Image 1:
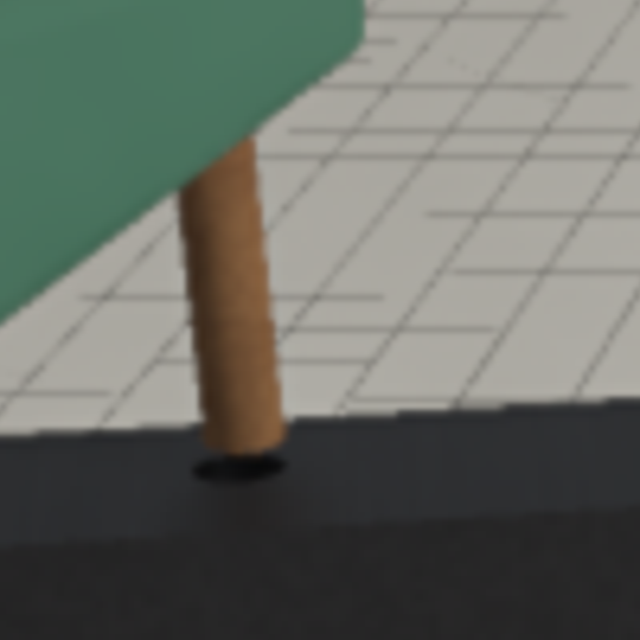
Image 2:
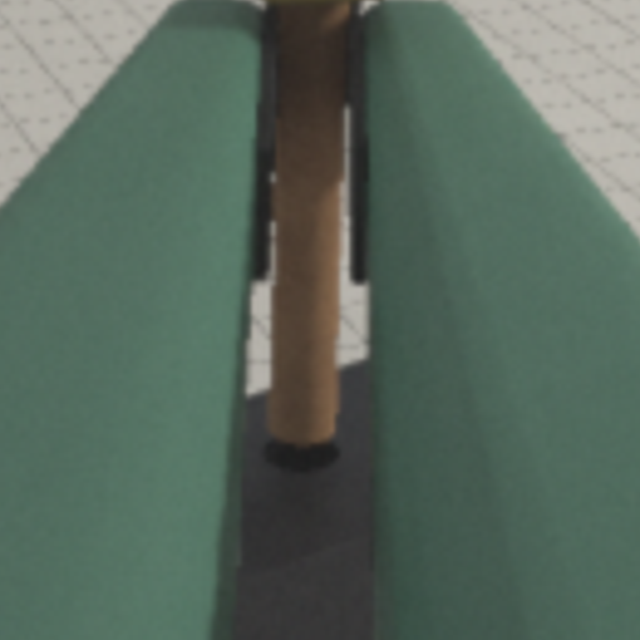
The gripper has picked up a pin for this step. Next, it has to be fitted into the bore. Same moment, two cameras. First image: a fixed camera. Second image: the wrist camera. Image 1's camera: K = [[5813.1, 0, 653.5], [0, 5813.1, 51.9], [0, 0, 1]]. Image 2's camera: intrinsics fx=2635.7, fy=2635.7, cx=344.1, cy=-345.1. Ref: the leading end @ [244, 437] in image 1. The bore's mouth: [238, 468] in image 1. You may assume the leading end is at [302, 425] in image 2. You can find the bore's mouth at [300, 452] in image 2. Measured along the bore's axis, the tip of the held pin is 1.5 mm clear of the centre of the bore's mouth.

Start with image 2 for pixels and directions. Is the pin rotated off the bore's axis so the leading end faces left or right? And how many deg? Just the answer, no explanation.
0.7° left
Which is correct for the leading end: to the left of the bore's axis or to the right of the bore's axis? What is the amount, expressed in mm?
0.1 mm right
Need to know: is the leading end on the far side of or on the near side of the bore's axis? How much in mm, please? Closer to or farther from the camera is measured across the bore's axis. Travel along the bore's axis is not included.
0.6 mm to the far side
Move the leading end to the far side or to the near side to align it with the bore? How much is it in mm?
0.6 mm to the near side
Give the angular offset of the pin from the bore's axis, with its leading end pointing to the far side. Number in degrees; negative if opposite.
+4.7
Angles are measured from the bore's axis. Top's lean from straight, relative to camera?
4.7° toward the camera.
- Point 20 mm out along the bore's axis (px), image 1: [212, 77]
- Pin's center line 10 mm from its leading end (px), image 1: [223, 248]
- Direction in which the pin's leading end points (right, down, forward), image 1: [0.08, 0.95, 0.31]
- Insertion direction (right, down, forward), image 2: [-0.02, 0.98, 0.20]
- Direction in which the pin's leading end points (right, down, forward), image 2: [-0.03, 0.96, 0.28]
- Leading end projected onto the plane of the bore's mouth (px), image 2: [301, 447]
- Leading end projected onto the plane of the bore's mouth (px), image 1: [246, 465]
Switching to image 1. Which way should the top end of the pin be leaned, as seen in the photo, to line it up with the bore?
Right
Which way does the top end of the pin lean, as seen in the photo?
Left
